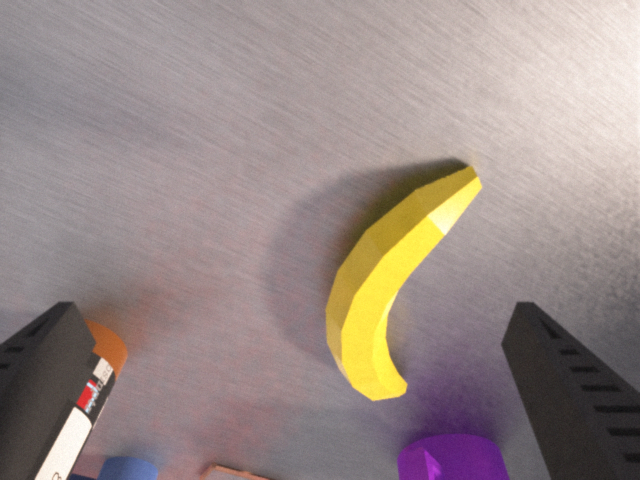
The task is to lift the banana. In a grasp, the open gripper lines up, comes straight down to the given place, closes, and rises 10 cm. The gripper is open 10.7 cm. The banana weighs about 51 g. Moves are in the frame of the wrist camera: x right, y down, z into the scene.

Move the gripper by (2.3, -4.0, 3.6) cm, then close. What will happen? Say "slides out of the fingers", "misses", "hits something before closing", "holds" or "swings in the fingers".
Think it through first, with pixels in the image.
Open fingertips: (212, 186) and (527, 183)
Their height above the table: 1.3 cm
Way in: clear.
The fingers overlap it by 0.4 cm from their tips.
They meet a corner or a slope.
That's too steep for friction to hold.
Answer: slides out of the fingers

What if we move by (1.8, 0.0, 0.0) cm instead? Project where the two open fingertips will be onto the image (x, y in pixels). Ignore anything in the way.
(155, 323) and (580, 324)

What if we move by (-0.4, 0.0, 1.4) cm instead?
(100, 313) and (471, 313)

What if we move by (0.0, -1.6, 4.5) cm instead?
(156, 254) and (450, 253)
